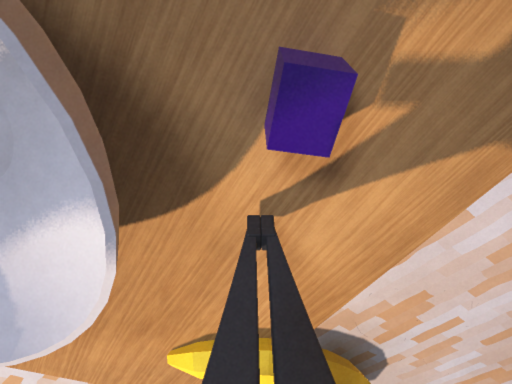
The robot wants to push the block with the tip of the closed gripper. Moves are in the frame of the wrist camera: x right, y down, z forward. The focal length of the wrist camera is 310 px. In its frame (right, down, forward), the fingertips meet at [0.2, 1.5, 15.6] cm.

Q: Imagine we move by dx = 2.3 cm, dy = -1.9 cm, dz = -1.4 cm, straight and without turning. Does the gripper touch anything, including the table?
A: No

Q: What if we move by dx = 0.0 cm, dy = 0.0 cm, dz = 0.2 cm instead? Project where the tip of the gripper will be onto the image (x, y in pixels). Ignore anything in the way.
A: [260, 222]

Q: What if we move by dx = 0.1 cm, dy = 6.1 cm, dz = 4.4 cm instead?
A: [260, 310]

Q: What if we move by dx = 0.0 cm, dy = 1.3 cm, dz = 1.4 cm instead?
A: [259, 244]

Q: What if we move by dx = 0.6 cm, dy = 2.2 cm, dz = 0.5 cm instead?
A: [271, 263]
